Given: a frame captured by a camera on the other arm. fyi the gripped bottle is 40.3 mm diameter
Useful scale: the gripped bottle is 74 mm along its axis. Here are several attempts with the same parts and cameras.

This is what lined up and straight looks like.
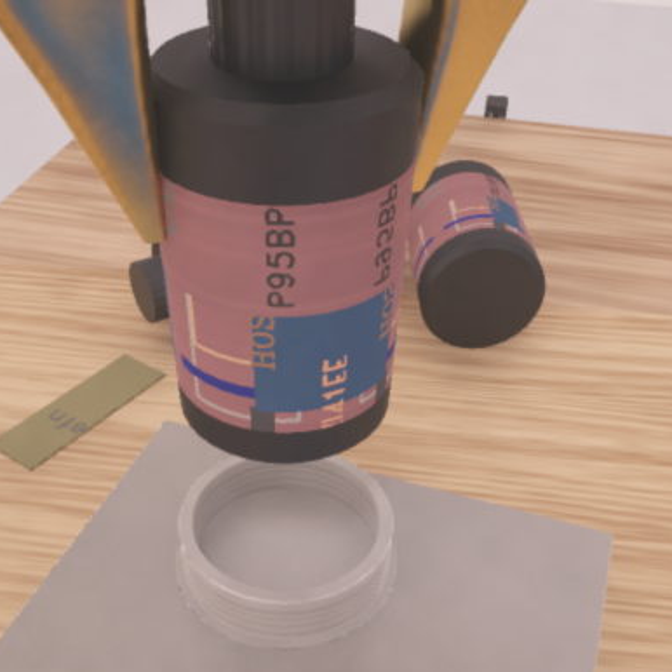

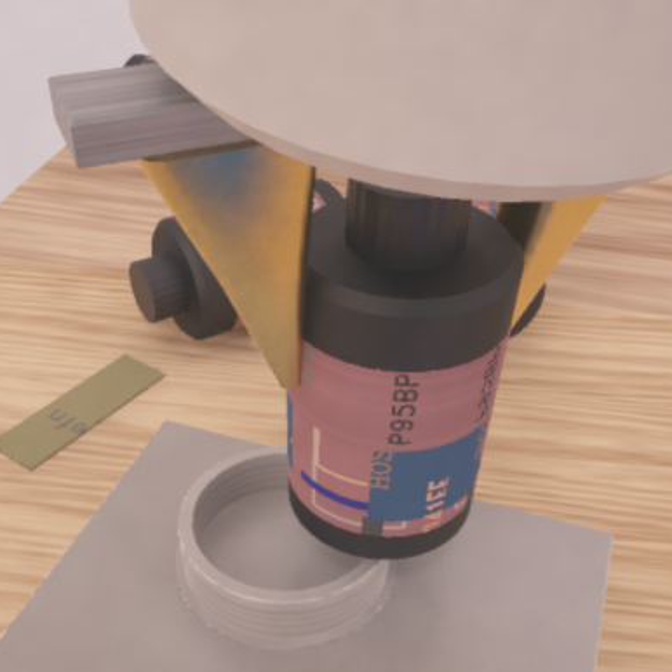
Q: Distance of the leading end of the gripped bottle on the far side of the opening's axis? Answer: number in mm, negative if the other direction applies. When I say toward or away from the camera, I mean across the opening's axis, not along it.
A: 3.5
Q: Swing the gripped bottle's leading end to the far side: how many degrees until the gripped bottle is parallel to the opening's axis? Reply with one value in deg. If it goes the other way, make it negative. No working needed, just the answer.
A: -0.5
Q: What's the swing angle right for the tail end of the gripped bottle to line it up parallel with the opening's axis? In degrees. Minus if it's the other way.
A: 0.3
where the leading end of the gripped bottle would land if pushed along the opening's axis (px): (377, 509)
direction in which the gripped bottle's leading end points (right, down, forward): [0.00, 0.69, 0.72]
